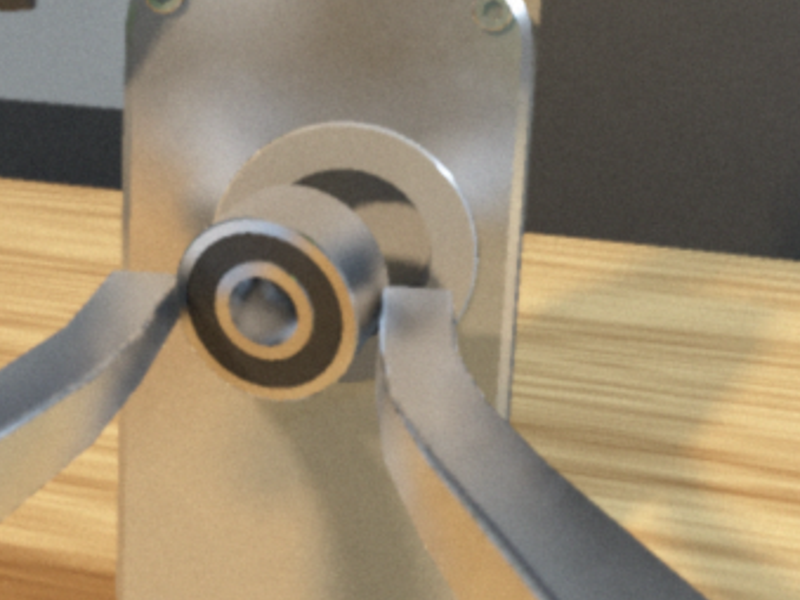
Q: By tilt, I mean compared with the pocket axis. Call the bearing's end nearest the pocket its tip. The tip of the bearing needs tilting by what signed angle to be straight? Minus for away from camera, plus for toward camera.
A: -13°
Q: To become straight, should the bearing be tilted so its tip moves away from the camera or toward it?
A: It should be tilted so its tip moves away from the camera.
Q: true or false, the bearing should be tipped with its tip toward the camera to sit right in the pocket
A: false
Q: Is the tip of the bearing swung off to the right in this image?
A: Yes.
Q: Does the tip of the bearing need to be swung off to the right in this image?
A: No.
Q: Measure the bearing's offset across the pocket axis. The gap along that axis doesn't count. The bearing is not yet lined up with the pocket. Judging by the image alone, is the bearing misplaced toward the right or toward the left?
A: Toward the left
